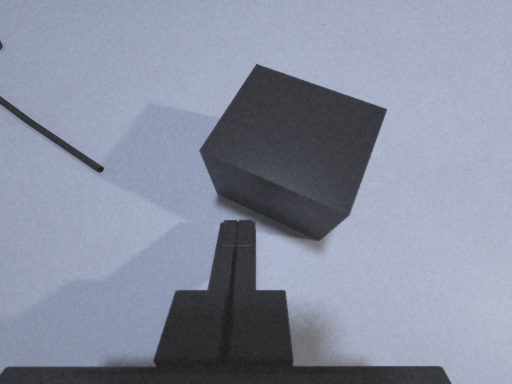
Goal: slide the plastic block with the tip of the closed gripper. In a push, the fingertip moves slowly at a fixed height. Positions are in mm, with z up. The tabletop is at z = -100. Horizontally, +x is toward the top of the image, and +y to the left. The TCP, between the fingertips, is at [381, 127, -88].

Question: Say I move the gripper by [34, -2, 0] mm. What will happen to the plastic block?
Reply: It slides, and turns clockwise by about 20° (seen from above).

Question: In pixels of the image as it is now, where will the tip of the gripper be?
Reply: [244, 177]

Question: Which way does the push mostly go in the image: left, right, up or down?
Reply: up
